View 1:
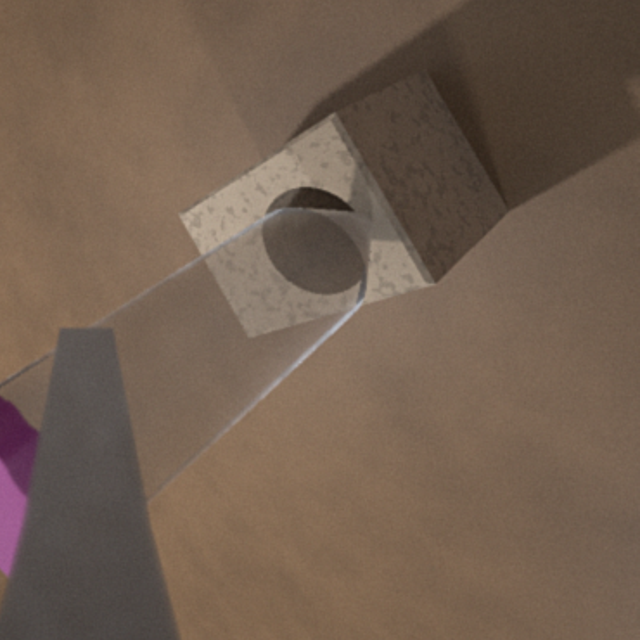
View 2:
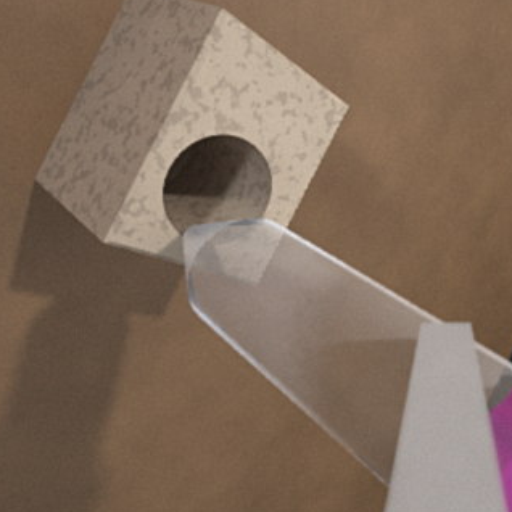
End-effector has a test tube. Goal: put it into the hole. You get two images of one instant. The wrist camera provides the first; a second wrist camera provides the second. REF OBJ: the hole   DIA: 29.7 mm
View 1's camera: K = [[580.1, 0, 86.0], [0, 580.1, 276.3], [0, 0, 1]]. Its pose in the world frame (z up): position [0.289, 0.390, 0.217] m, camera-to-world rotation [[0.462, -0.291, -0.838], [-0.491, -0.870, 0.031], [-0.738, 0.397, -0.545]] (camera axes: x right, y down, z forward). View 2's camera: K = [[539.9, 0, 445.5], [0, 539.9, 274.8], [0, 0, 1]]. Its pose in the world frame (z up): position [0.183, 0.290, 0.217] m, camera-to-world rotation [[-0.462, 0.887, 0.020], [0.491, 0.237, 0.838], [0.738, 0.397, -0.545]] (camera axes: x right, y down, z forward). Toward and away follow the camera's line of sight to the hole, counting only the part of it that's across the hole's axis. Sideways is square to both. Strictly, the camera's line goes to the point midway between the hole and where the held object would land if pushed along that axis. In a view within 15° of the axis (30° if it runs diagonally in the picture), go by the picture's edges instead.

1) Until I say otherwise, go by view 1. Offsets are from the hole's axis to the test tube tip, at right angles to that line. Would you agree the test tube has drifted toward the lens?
Yes
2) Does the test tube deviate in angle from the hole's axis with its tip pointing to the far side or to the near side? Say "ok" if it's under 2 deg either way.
ok
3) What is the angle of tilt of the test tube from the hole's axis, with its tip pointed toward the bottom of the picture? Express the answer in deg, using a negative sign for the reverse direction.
-1
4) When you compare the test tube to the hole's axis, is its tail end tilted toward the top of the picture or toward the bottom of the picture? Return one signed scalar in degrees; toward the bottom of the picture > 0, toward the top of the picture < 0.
+1
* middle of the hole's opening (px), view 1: [312, 242]
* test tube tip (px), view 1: [358, 225]
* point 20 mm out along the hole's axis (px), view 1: [268, 272]
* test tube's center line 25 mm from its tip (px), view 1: [302, 268]
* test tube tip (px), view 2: [196, 237]
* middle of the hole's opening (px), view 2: [221, 191]
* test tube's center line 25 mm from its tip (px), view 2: [247, 274]
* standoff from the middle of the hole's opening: 0 mm
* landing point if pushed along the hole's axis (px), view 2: [195, 237]
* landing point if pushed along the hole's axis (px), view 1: [358, 225]
